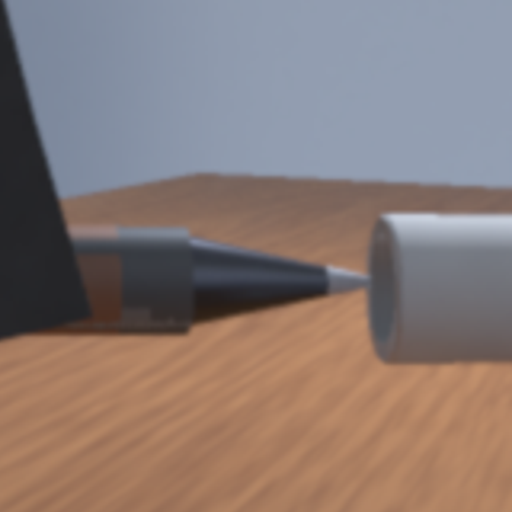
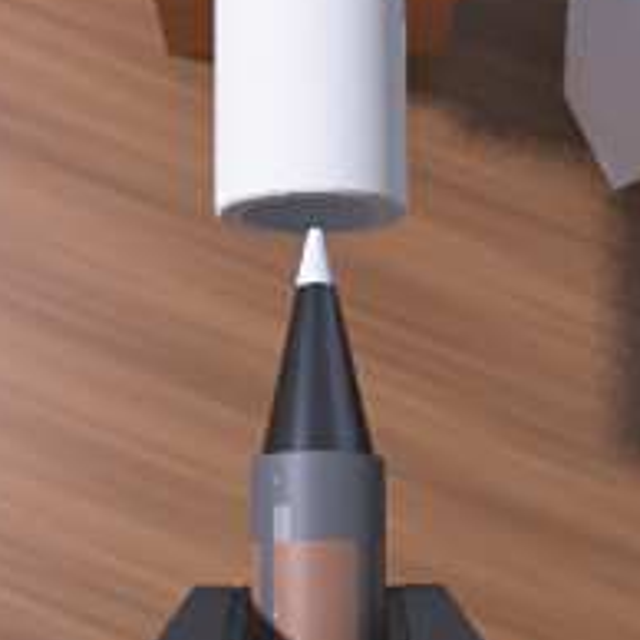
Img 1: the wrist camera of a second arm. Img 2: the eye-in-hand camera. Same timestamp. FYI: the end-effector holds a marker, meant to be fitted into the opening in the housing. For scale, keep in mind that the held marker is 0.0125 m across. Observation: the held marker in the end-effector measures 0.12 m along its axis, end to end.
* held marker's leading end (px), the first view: (370, 282)
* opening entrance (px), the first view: (381, 289)
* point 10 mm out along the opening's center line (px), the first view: (299, 289)
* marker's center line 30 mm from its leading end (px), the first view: (111, 281)
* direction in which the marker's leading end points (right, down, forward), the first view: [0.93, -0.03, 0.38]
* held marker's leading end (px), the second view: (316, 229)
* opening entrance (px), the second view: (311, 216)
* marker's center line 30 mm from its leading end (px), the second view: (318, 551)
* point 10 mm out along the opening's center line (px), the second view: (312, 321)
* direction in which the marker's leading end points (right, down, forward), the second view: [-0.01, -0.99, 0.13]
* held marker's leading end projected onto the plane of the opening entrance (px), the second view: (316, 213)
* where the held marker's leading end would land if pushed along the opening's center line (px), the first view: (382, 282)

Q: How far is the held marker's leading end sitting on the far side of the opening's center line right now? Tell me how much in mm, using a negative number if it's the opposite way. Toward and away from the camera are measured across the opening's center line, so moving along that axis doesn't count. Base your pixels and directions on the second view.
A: -1

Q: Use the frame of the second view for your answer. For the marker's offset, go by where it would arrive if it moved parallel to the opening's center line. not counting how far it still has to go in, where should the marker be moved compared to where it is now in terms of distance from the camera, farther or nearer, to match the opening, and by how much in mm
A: farther, 1 mm

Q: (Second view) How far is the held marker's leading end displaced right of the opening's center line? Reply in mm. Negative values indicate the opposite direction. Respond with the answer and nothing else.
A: 0

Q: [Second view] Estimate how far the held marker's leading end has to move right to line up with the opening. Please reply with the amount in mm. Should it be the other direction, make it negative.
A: 0

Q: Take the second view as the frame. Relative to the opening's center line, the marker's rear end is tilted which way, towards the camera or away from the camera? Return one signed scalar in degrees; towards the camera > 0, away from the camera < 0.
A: 0

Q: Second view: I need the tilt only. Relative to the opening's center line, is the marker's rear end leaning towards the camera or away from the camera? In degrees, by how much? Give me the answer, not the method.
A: 0°

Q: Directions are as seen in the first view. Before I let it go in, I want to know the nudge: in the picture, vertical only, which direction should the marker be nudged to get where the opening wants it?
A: Down

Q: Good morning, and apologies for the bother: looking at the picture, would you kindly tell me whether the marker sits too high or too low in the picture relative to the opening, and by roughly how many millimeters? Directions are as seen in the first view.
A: Too high, by 1 mm
